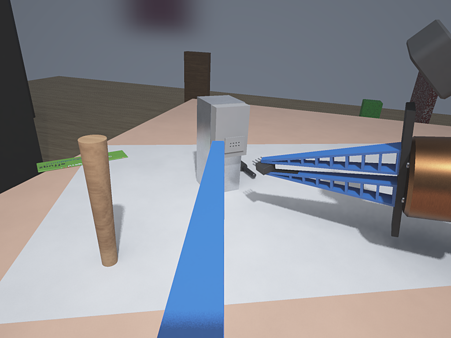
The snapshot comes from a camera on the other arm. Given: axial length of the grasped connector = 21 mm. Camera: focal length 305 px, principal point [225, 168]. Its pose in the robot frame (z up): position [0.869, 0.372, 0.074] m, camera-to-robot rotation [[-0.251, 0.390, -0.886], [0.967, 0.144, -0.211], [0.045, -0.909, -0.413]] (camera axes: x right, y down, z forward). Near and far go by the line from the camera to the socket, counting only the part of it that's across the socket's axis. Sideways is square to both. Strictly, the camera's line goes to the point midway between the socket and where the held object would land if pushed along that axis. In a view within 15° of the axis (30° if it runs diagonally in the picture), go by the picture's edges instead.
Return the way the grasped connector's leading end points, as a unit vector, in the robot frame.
[-0.69, -0.72, 0.06]
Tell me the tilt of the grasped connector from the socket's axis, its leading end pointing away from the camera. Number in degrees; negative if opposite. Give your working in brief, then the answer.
Leading end at [256, 160]
20 mm back along its center line: [268, 168]
If it were straight, that would be at [267, 168]
The difference has a component of 1.8 px further from the camera
At about 0.76 px/mm, that's 1.8 / 0.76 = 2.4 mm
Its back end leans asin(2.4 / 20) = 7° that way, so its leading end points nearer to the camera
Final answer: -7
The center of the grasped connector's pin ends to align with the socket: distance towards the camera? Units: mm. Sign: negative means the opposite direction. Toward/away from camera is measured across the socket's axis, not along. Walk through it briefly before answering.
Leading end at [256, 160], socket at [234, 144]
Gap along the axis ≈ 39.9 mm
Pushed straight in, it lands at [238, 147]
Its miss has a component of 5.1 px further from the camera
Scale that way ≈ 0.72 px/mm
Offset = 5.1 / 0.72 = 7.1 mm
Final answer: +7.1
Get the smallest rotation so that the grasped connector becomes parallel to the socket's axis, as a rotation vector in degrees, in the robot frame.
[2, -2, -6]
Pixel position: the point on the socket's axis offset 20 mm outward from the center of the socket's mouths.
[243, 150]
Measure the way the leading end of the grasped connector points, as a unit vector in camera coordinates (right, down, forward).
[-0.52, -0.42, 0.74]
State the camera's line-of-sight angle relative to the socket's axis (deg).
34
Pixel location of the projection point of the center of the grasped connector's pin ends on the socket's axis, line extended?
[252, 157]
